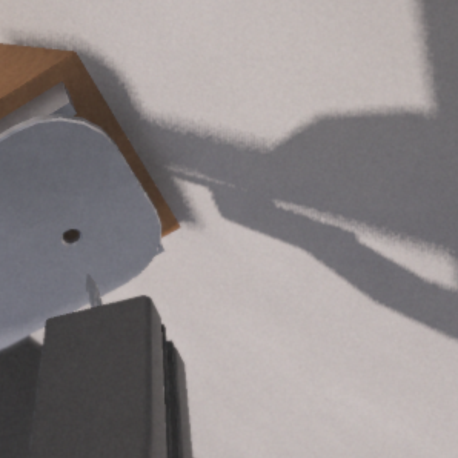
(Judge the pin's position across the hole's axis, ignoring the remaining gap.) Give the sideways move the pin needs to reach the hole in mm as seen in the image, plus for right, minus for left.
-1.2 mm

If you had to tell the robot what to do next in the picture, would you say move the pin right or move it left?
I'd say move it left.
